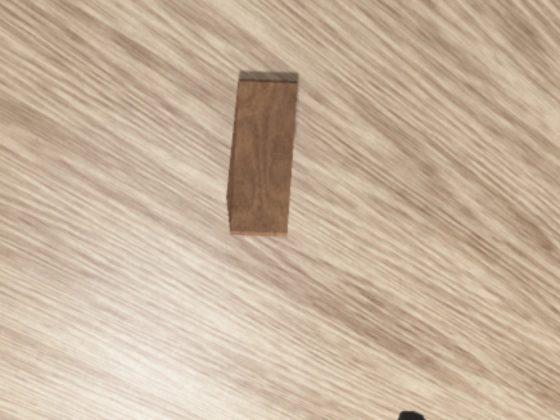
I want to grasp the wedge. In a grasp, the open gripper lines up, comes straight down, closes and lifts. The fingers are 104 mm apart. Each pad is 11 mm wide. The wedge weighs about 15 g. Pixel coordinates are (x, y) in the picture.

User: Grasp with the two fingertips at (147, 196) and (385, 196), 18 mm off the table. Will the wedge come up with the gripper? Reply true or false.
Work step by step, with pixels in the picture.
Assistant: Way in: clear.
The fingers overlap it by 10 mm from their tips.
Width at the pads: 24 mm
Once gripped, the pads press on it head-on.
Weight: about 15 g
Center of mass: (259, 170), 9 mm horizontally from the middle of where it's gripped
The pads can hold that.
Answer: true
